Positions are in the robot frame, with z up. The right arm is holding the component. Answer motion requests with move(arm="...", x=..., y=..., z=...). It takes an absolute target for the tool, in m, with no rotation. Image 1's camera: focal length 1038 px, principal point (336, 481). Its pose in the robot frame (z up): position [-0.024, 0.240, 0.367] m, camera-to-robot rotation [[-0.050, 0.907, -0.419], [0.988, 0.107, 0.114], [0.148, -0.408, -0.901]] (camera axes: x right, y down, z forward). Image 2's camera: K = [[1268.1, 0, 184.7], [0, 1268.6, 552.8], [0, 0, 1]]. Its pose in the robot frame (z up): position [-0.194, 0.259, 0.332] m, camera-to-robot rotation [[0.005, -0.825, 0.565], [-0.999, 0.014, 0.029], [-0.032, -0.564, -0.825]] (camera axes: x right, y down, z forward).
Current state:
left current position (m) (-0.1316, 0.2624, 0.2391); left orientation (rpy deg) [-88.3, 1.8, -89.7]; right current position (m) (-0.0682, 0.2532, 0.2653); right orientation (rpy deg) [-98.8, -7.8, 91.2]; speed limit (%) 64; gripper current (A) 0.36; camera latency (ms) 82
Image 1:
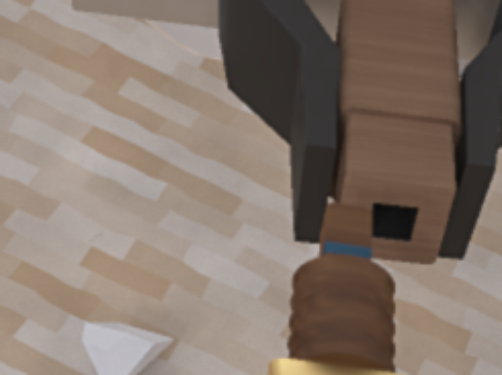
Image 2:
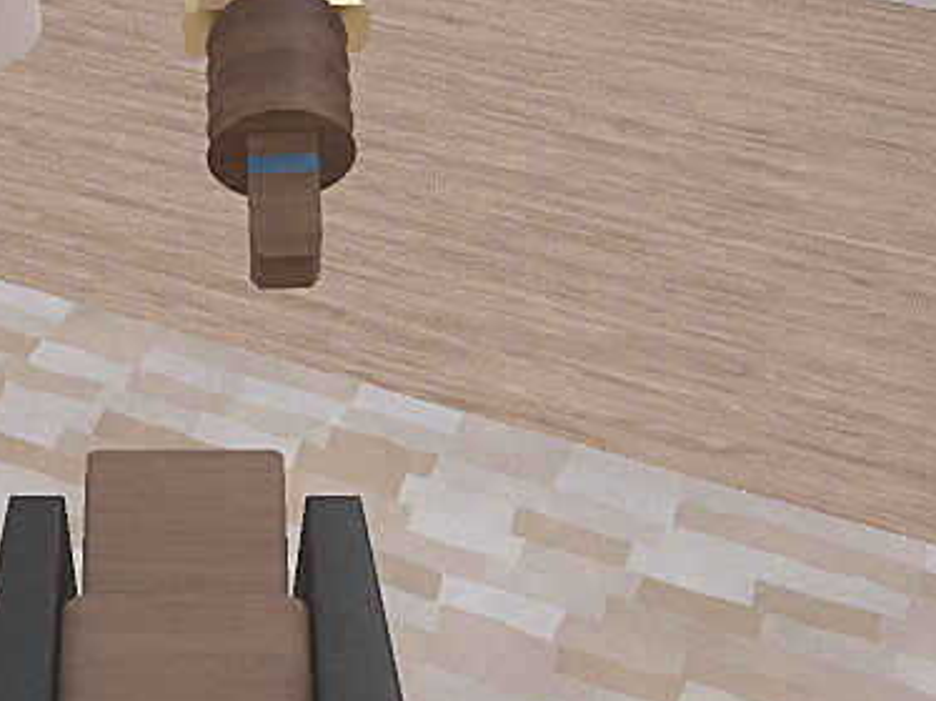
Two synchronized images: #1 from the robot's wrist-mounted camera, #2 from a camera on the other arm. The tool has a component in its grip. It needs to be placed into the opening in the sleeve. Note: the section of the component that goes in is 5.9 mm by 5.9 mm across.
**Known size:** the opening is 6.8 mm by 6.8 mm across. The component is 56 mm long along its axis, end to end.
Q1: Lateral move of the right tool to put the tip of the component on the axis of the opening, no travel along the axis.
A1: move(arm="right", x=-0.0663, y=0.2621, z=0.2528)

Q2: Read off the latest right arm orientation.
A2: [-98.8, -7.8, 91.2]
